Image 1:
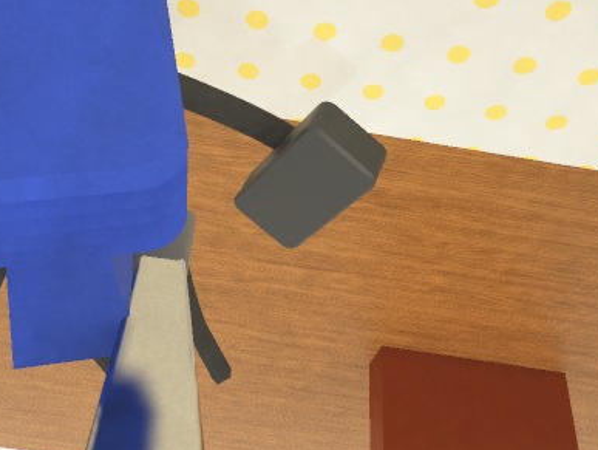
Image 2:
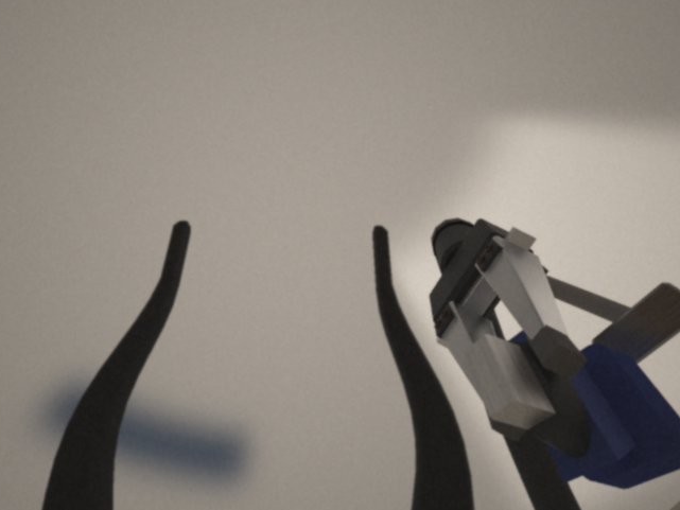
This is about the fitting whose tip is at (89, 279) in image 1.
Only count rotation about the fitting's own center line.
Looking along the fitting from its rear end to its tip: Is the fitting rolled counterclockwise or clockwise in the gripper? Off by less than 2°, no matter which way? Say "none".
counterclockwise
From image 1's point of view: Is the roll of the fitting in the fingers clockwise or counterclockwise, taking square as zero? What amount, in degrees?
15° counterclockwise
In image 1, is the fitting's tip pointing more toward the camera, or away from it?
away
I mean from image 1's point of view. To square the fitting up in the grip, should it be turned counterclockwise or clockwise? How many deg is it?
15° clockwise
